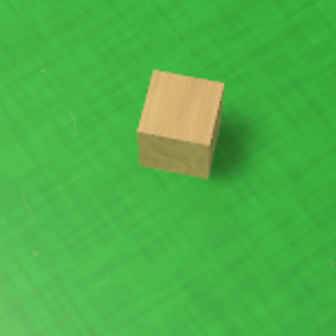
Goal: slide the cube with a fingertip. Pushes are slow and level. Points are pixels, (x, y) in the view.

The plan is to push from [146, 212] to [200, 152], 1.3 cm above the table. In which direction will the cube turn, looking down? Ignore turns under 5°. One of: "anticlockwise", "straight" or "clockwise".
anticlockwise
